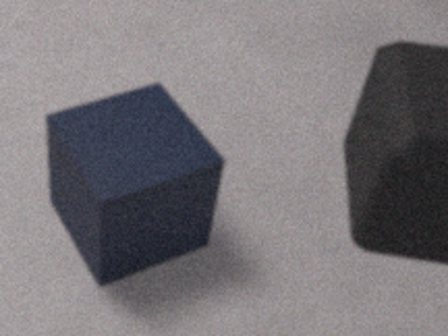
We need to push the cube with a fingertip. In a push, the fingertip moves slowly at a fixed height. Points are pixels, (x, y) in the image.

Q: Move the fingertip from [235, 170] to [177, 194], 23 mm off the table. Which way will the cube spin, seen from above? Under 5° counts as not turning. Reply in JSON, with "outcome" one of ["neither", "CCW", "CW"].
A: {"outcome": "CW"}
